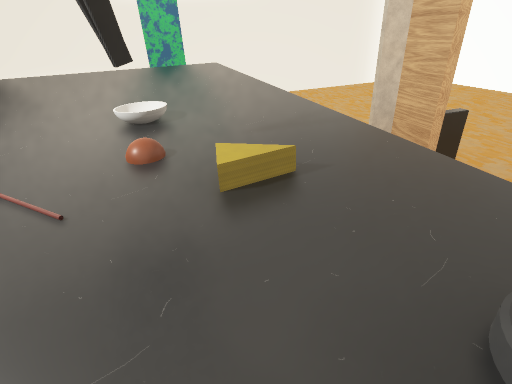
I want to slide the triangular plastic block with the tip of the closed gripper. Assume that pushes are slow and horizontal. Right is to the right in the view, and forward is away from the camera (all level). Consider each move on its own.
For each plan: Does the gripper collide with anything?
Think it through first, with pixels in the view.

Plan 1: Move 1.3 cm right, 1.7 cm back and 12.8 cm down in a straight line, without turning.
Path of the gripper's tip: (123, 64) to (151, 164)
Height above the table: 11.8 cm to -1.1 cm
After 9.1 cm, a finger hits the dome at (137, 140).
Answer: Yes

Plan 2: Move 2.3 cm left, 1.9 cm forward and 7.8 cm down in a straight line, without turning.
Path of the gripper's tip: (123, 64) to (126, 122)
Height above the table: 11.8 cm to 3.9 cm
Nothing is in the way.
Answer: No

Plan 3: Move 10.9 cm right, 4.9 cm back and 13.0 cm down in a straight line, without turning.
Path of the gripper's tip: (123, 64) to (217, 172)
Height above the table: 11.8 cm to -1.3 cm
After 15.7 cm, a finger hits the table at (202, 166).
Answer: Yes
